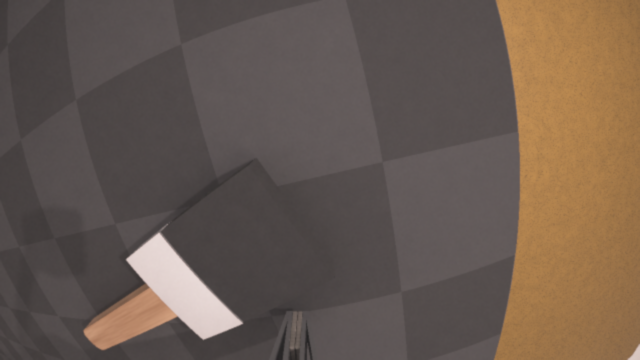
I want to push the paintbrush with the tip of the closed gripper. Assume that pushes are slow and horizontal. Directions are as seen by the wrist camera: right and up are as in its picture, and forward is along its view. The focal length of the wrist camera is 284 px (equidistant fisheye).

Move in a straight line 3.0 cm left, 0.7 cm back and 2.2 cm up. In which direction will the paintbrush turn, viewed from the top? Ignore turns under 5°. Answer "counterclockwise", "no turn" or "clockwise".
counterclockwise

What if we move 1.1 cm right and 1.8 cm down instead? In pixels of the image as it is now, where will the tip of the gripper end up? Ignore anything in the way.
(323, 355)

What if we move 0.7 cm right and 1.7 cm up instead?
(314, 287)
